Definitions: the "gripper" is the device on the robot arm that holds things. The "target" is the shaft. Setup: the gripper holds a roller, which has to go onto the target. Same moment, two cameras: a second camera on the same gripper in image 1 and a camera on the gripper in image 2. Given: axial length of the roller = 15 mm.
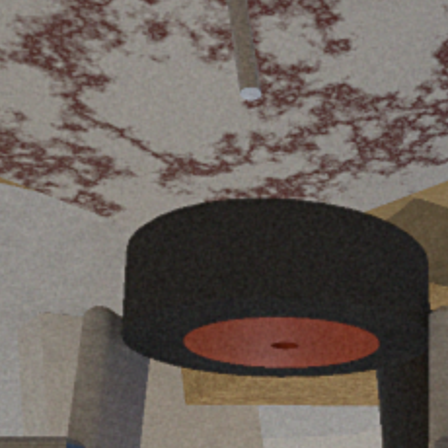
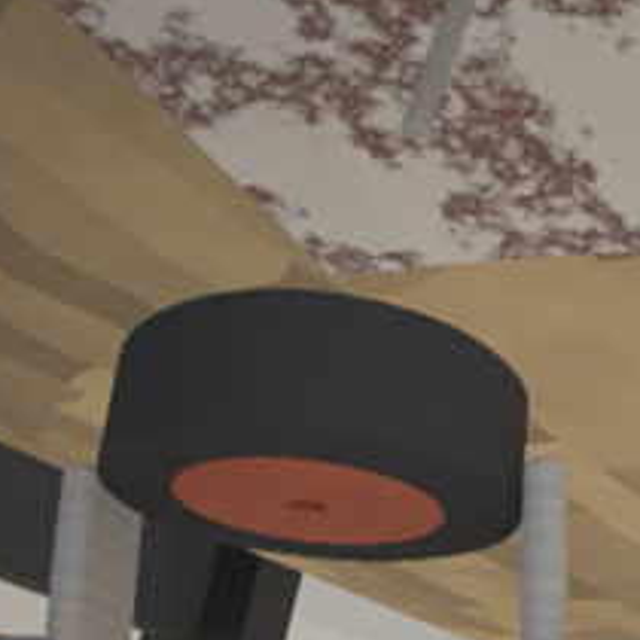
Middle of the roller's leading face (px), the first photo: [285, 262]
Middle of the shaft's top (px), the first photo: [250, 93]
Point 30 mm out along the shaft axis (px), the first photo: [272, 241]
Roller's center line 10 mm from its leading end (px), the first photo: [284, 318]
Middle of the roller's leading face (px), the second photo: [323, 388]
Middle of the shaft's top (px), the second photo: [414, 130]
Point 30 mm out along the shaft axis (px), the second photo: [349, 326]
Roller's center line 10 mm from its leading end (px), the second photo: [312, 467]
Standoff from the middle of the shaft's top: 36.4 mm
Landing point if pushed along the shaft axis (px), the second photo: [400, 150]
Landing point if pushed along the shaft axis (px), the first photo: [257, 76]
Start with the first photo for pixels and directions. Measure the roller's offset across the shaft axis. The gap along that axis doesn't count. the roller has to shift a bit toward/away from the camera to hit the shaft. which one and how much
away, 4.9 mm
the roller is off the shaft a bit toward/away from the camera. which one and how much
toward, 4.9 mm
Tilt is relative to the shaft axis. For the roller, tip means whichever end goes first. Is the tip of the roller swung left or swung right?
It's swung right.
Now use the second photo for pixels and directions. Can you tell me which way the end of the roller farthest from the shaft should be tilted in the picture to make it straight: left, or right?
Left
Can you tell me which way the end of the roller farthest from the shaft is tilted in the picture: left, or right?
Right
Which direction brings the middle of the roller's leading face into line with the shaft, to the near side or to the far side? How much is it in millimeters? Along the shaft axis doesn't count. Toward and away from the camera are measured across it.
Near side, 5.1 mm
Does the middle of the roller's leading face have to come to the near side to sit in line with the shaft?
Yes
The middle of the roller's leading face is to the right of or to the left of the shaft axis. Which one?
Left
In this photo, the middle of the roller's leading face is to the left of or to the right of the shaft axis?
Left
